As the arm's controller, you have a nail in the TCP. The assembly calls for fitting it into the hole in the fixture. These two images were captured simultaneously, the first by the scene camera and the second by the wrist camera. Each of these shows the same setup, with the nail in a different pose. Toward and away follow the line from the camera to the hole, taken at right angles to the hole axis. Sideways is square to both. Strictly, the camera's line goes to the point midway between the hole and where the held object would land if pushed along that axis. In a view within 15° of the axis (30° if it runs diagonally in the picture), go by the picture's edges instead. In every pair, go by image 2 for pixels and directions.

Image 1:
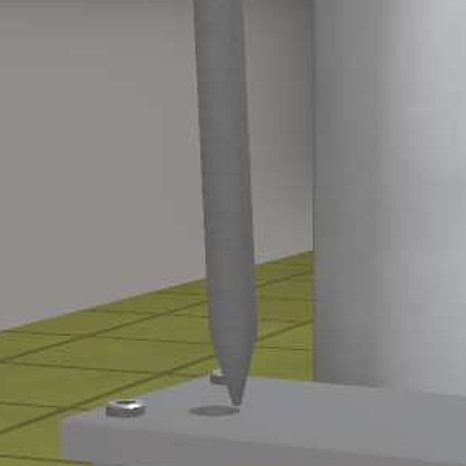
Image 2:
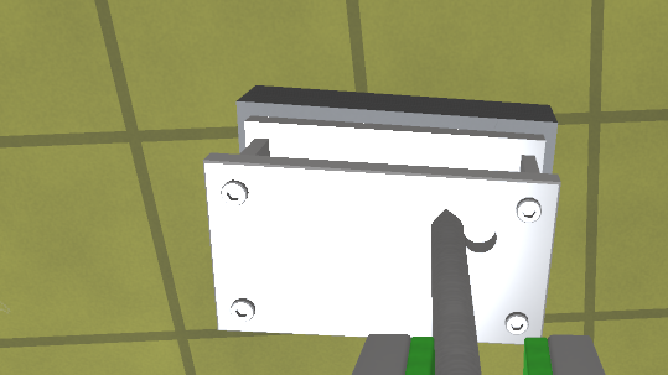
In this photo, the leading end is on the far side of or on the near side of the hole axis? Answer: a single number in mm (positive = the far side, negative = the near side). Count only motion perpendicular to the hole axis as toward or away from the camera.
-6.4
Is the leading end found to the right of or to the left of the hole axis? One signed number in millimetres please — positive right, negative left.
-6.3
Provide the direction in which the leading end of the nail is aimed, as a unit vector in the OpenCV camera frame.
[-0.08, -0.40, 0.91]

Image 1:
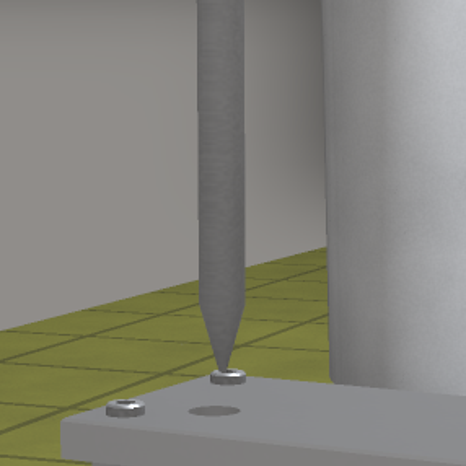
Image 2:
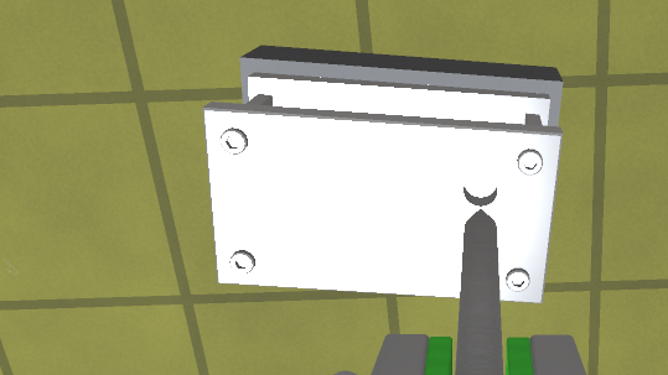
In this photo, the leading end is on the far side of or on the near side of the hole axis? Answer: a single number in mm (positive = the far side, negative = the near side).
2.3
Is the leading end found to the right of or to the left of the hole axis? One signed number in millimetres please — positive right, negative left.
0.0
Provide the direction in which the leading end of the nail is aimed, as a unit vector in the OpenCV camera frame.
[-0.01, -0.40, 0.91]

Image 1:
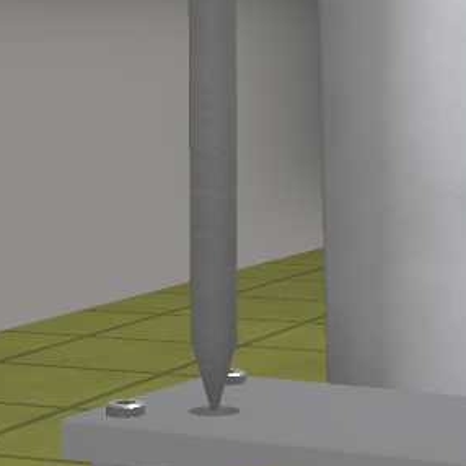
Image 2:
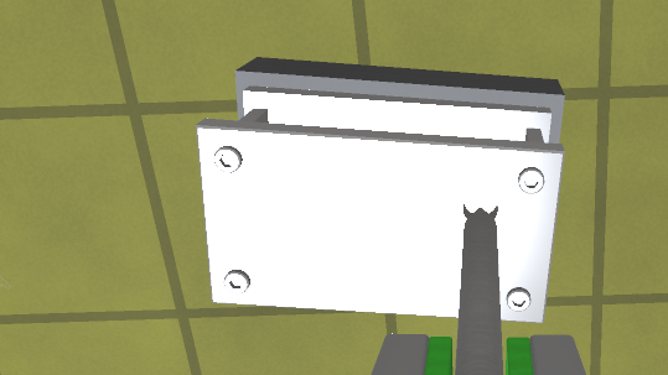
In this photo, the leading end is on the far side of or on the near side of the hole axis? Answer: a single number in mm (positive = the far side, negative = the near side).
0.0
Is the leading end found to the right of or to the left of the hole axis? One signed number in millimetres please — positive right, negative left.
0.0
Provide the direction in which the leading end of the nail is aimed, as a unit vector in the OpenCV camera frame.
[-0.01, -0.41, 0.91]

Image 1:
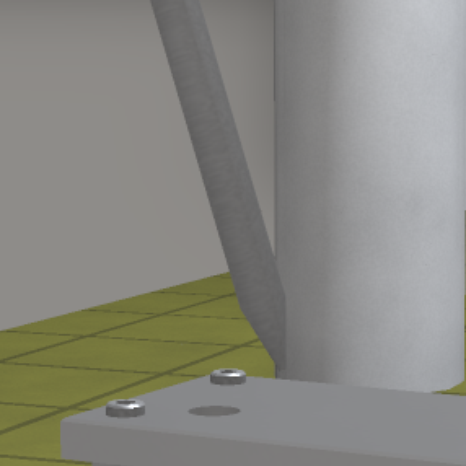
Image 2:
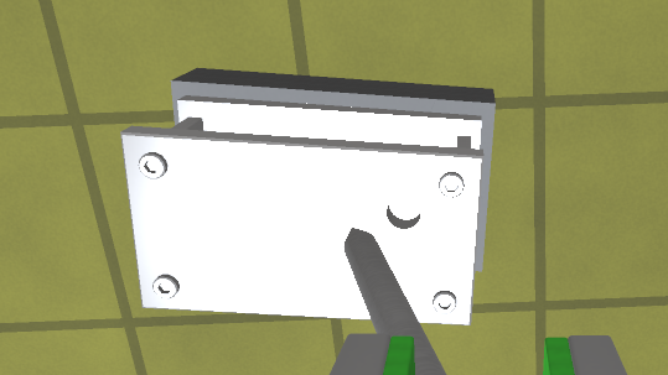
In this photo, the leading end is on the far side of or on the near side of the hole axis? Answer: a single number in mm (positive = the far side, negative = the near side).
3.9
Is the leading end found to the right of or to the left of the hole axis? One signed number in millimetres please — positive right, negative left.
-7.8
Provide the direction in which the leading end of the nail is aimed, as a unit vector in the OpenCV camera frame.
[-0.32, -0.34, 0.88]

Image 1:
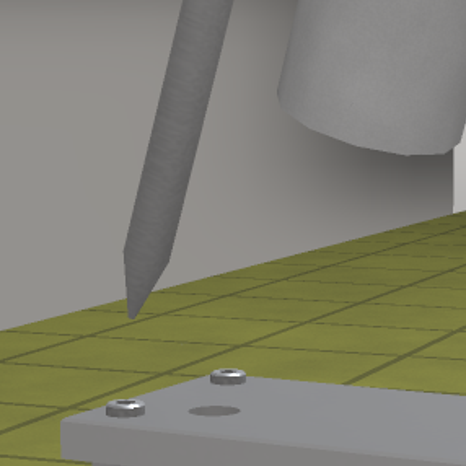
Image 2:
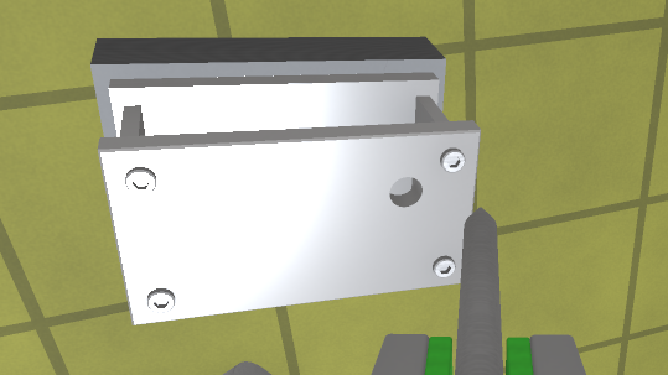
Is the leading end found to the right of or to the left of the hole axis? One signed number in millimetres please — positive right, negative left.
10.0
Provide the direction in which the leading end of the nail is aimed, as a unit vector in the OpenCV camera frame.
[-0.01, -0.41, 0.91]

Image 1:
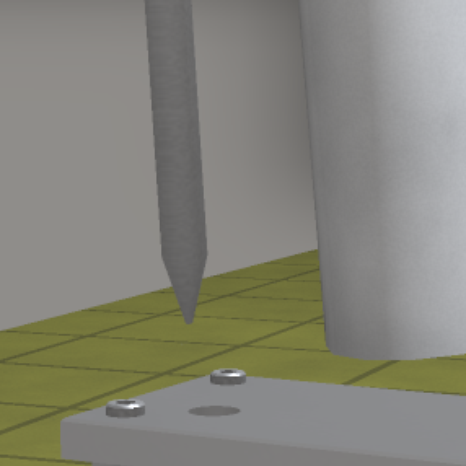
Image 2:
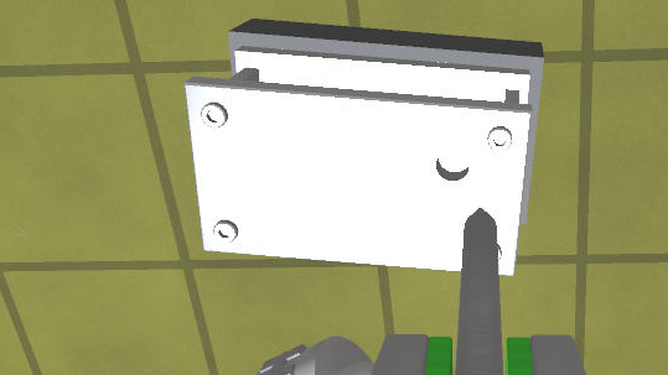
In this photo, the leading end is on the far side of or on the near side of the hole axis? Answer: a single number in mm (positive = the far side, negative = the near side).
3.6
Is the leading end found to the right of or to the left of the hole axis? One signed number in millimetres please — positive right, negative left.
6.4
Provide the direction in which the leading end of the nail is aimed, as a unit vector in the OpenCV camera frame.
[-0.01, -0.41, 0.91]
